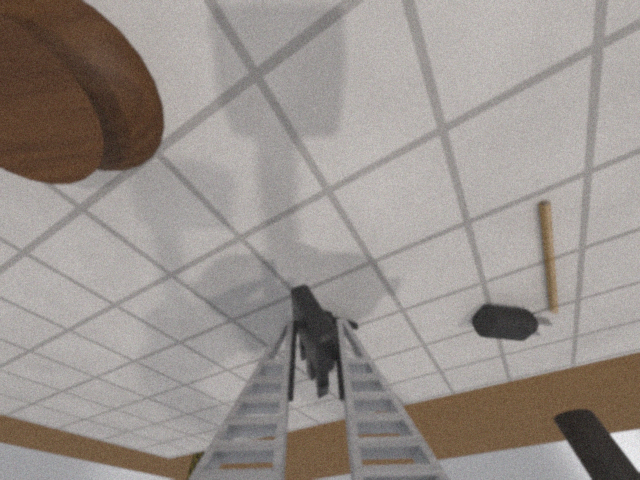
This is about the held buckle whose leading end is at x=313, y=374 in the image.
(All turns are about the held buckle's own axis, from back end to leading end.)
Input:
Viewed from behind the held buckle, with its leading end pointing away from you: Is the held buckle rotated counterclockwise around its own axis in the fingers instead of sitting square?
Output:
yes
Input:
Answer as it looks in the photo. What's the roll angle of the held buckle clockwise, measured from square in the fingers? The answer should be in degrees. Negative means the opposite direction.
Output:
-24
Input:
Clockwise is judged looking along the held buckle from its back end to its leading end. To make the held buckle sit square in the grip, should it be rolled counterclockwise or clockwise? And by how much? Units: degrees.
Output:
clockwise, 24°
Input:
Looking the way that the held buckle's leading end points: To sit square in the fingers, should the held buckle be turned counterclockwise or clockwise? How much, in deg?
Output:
clockwise, 24°
